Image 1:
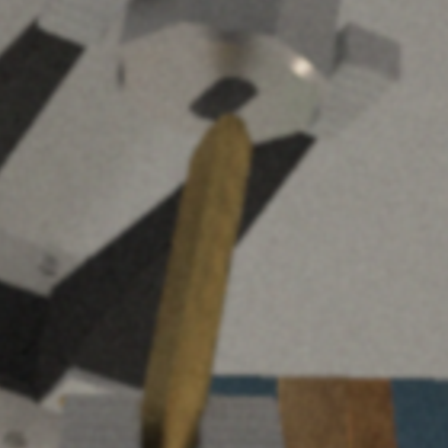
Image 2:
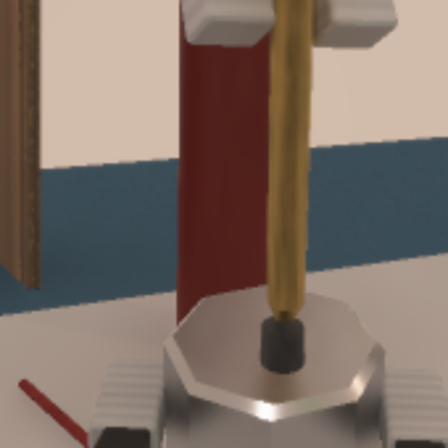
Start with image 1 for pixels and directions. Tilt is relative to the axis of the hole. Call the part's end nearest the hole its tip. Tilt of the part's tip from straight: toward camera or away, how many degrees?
Toward, 2°

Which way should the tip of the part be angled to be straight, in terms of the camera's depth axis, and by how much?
Away from the camera, 2°

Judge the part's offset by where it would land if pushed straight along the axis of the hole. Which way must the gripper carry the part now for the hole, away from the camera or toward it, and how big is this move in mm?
Away from the camera, 1.7 mm.

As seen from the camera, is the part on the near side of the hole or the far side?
near

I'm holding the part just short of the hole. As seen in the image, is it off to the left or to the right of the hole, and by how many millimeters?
To the right, 1.0 mm

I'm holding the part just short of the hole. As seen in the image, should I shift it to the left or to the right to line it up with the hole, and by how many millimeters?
To the left, 1.0 mm

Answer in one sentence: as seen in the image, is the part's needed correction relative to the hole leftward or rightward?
Its needed correction is leftward.
